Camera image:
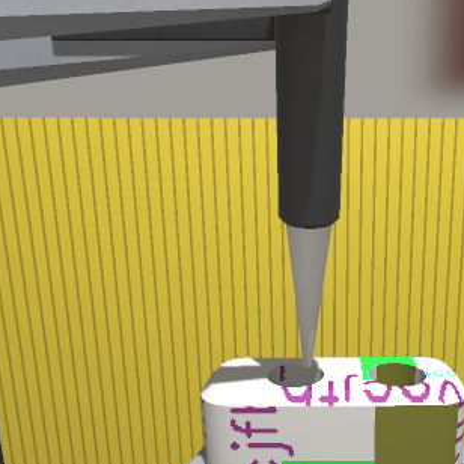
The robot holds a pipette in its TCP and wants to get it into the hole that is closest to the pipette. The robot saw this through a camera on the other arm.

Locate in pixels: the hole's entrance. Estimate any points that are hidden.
(295, 374)
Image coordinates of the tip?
(307, 365)
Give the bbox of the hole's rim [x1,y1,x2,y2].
[267, 363, 323, 387]
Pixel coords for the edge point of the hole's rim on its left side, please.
(267, 375)
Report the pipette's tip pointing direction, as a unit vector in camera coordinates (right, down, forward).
[-0.02, 0.90, 0.43]
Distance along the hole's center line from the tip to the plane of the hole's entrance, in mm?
2.0 mm
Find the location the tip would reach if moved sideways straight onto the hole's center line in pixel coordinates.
(295, 365)
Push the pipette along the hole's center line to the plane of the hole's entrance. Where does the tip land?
(307, 374)
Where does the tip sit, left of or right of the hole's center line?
Right
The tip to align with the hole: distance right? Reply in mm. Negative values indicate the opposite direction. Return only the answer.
-2.5
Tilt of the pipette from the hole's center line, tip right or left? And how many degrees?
1° left
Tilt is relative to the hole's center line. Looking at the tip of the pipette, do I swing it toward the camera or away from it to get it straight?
Toward
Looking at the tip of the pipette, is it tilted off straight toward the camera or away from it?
Away
